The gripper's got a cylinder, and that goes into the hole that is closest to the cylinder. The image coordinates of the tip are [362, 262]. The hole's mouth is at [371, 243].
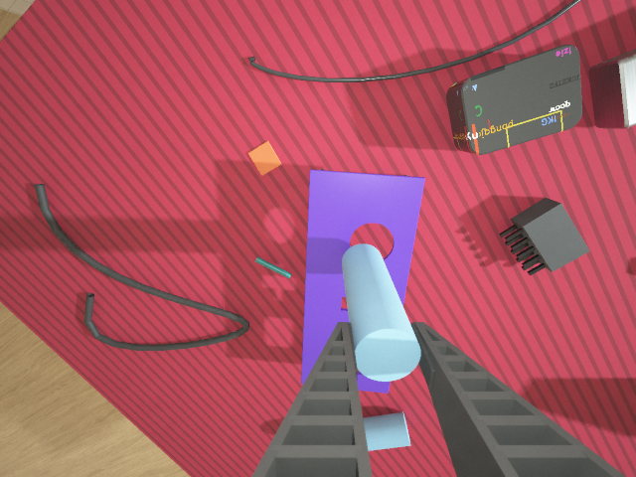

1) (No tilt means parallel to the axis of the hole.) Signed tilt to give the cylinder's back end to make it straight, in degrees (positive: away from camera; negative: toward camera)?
-2°
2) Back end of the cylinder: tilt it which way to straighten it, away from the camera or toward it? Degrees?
Toward the camera, 2°
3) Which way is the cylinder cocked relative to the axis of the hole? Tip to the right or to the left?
Left
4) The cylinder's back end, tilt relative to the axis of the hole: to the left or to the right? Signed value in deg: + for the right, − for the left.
4
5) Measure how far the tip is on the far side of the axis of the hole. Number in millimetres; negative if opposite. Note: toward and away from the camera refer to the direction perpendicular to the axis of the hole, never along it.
8.5
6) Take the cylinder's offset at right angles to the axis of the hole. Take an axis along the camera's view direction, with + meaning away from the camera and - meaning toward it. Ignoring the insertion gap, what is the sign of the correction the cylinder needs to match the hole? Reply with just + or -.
-
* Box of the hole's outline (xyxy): [349, 222, 393, 263]
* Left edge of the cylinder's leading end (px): [341, 265]
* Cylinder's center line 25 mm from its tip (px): [367, 282]
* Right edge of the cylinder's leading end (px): [382, 259]
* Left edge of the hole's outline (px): [349, 246]
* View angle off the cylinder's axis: 27 deg
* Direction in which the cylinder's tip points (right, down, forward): [0.00, -0.37, 0.93]
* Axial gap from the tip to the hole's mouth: 7.9 mm
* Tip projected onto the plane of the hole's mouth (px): [361, 257]
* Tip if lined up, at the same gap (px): [372, 248]
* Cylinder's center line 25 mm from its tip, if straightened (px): [363, 281]
